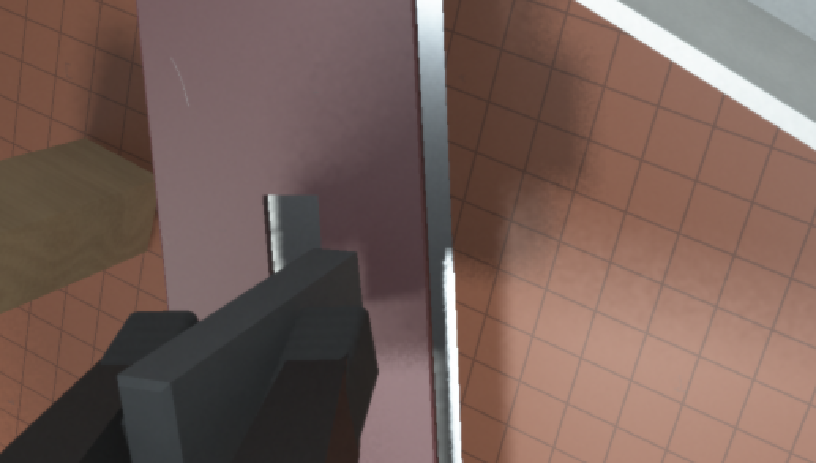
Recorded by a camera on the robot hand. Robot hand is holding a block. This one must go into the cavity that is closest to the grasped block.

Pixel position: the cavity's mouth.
(293, 246)

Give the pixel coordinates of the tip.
(343, 295)

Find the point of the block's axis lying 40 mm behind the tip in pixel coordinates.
(162, 434)

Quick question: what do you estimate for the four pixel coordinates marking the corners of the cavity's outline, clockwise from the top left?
(262, 195), (317, 195), (324, 296), (270, 296)

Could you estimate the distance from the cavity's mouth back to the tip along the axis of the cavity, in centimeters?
0.8 cm

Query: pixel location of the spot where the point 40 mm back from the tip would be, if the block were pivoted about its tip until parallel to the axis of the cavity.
(256, 426)

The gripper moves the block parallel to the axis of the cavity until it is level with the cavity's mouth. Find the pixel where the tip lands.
(356, 276)

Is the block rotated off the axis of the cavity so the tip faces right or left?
right

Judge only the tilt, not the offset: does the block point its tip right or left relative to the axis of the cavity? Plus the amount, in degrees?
right, 17.6°

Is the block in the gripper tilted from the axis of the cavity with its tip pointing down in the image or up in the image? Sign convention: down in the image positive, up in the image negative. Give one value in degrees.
-3.2

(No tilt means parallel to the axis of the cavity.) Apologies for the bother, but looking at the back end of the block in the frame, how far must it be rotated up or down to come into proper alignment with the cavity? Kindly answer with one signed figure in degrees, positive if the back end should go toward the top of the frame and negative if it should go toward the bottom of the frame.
+3.2°

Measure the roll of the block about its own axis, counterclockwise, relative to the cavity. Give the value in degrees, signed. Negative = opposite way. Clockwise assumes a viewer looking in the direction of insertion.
+1.4

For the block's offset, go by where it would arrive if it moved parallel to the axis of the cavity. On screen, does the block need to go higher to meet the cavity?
Yes
